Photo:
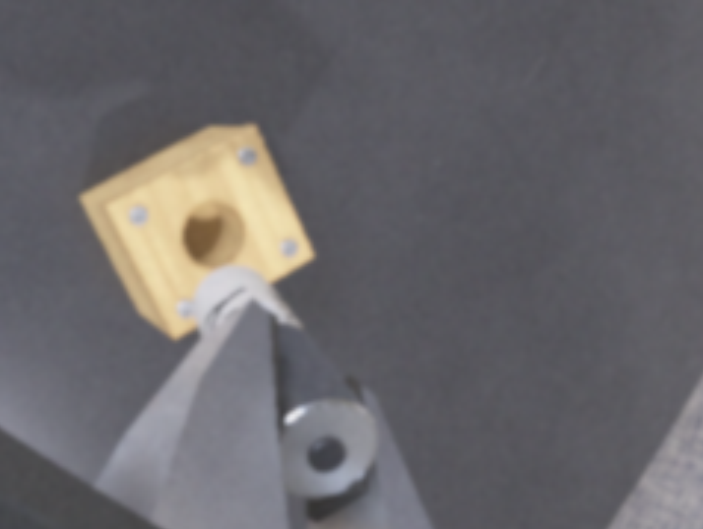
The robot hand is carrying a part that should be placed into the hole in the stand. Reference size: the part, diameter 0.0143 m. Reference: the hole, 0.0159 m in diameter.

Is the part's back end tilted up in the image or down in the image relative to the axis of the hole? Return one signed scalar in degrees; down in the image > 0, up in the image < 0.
13

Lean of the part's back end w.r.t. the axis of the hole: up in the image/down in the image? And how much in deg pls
Down, 13°

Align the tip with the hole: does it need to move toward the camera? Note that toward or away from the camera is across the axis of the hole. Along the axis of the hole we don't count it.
No

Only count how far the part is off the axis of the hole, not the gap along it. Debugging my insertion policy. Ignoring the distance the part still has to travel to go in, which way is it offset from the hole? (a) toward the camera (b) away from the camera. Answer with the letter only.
a

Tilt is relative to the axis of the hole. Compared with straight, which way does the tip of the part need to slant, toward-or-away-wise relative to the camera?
Toward the camera

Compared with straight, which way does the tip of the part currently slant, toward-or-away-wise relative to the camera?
Away from the camera
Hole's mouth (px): (216, 235)
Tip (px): (232, 303)
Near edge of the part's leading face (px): (196, 288)
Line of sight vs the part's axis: 26°
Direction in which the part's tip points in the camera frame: [-0.29, -0.37, 0.88]
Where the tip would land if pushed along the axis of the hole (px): (153, 262)
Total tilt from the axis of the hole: 13°
